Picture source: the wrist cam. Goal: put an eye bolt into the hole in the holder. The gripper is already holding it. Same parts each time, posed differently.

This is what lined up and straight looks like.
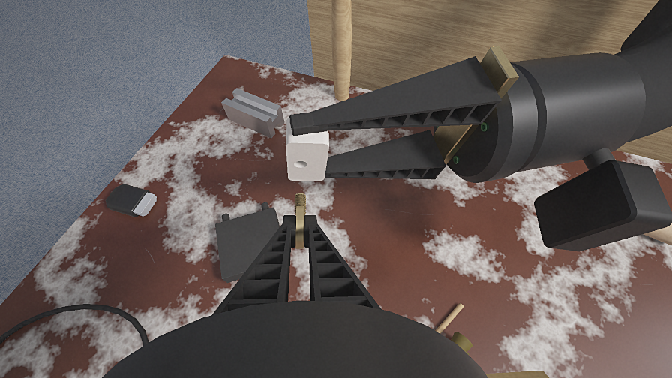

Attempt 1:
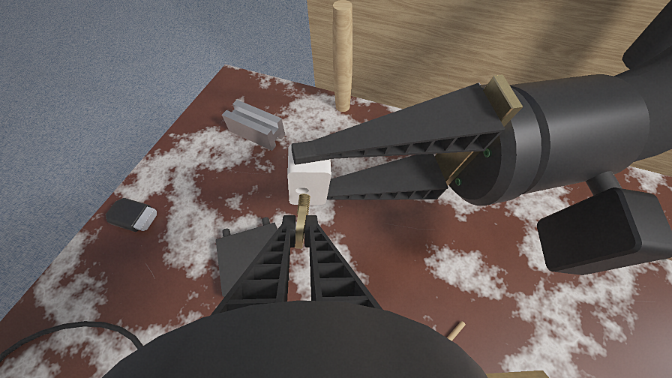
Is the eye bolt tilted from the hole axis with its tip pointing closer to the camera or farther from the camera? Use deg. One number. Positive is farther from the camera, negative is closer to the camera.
1

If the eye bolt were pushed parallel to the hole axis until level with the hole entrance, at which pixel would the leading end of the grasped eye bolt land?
[304, 186]

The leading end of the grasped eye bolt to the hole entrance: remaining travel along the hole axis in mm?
5.3 mm

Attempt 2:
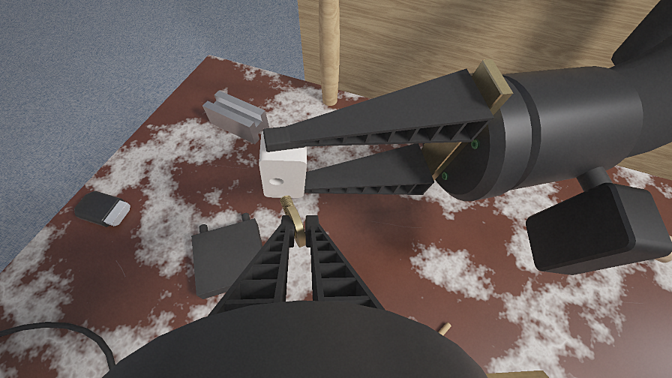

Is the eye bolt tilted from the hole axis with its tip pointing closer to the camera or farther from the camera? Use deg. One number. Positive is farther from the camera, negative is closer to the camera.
10

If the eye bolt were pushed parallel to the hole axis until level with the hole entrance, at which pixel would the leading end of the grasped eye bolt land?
[285, 189]

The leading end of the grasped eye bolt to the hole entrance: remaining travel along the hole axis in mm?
5.0 mm
